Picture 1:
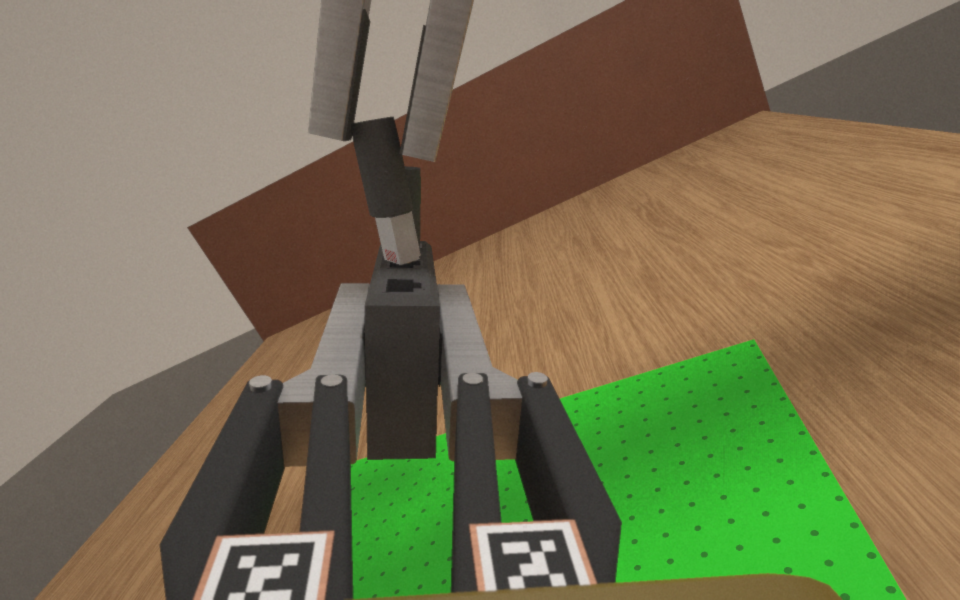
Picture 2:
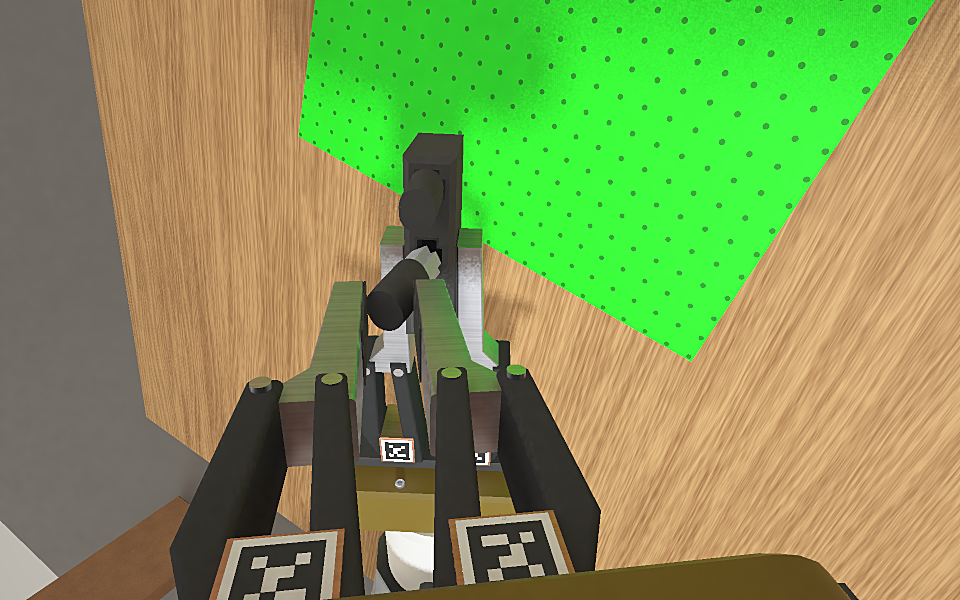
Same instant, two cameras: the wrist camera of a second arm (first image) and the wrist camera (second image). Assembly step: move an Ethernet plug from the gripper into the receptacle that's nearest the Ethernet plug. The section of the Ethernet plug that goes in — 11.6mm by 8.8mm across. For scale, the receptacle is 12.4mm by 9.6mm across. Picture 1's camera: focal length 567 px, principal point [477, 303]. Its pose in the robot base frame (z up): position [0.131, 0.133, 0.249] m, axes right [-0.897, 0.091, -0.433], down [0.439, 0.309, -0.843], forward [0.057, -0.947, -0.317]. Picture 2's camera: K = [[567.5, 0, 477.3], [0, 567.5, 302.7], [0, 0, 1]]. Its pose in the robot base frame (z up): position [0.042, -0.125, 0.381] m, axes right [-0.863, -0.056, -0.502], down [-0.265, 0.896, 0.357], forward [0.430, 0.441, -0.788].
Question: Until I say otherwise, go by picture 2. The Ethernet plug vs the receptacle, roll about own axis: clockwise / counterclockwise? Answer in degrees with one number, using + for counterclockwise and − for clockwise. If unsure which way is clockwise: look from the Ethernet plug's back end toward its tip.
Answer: 27
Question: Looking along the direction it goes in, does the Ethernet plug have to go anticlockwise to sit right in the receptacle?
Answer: No
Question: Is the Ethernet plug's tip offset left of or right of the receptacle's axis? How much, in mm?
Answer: 0.6 mm right
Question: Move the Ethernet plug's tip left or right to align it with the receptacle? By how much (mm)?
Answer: 0.6 mm left
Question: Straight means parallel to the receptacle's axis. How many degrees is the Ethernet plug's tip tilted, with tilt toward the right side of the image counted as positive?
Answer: 11°
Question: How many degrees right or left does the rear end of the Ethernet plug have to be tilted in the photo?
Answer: 11° right.
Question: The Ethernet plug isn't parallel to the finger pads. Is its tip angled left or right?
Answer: right
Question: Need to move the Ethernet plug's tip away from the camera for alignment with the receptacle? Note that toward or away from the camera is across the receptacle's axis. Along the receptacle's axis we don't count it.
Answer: no
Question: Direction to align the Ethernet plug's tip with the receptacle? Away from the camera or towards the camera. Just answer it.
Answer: towards
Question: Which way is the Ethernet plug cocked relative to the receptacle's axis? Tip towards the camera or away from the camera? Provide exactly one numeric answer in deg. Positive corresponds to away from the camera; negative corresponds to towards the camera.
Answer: -4
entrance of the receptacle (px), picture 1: [401, 262]
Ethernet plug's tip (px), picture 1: [401, 259]
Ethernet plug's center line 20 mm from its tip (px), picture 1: [388, 196]
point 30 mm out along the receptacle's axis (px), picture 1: [402, 166]
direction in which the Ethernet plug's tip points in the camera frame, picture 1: [0.16, 0.93, 0.34]
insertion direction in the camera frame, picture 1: [-0.05, 0.95, 0.31]
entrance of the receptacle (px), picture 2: [426, 255]
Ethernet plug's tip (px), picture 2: [426, 261]
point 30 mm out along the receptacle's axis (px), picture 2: [416, 287]
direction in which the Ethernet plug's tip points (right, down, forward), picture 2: [0.24, -0.44, 0.87]
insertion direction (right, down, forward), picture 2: [0.03, -0.44, 0.90]
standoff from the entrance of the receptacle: 1.5 mm
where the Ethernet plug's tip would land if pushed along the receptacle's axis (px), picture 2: [426, 260]
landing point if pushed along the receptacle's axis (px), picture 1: [401, 264]
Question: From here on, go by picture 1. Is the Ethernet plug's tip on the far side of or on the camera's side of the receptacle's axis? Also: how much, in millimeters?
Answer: 2.0 mm to the camera's side
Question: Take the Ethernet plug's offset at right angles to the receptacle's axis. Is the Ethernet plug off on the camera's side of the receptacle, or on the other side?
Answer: the camera's side
